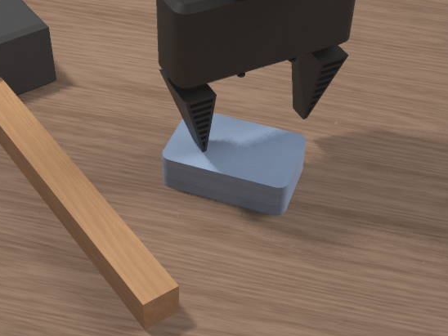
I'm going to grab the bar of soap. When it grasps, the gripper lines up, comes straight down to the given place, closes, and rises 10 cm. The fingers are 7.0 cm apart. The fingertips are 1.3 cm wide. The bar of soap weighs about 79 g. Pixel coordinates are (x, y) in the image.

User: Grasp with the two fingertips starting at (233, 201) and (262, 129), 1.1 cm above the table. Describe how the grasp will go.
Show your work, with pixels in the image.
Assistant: Way in: clear.
The fingers overlap it by 1.3 cm from their tips.
Width at the pads: 5.2 cm
Once gripped, the pads press on it head-on.
Weight: about 79 g
Center of mass: (234, 160), 0.9 cm horizontally from the middle of where it's gripped
The pads can hold that.
Answer: It's held firmly, and lifts cleanly.
